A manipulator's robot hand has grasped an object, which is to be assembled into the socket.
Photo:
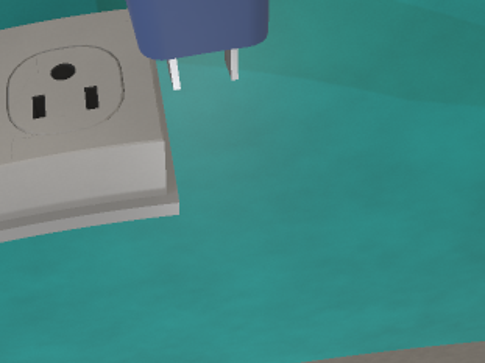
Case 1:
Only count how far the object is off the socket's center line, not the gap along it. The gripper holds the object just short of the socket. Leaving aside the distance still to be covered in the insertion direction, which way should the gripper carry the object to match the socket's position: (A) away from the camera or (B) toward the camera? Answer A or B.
A
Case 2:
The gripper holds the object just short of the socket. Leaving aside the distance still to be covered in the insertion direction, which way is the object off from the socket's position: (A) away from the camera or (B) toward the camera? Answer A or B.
B
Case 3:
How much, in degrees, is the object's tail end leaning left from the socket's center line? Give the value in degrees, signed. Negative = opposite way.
5
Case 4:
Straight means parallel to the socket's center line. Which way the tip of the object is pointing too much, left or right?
It points too much to the right.
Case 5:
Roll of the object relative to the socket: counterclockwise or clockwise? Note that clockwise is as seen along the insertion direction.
counterclockwise
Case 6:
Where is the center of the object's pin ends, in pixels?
(198, 61)
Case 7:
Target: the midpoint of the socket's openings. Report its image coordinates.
(64, 87)
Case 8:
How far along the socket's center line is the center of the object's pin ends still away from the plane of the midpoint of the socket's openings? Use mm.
11.2 mm
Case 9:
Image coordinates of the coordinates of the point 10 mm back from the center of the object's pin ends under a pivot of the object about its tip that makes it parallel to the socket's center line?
(199, 31)
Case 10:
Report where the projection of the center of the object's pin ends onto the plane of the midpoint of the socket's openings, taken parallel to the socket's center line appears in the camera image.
(197, 91)
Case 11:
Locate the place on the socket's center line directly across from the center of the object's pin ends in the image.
(56, 57)
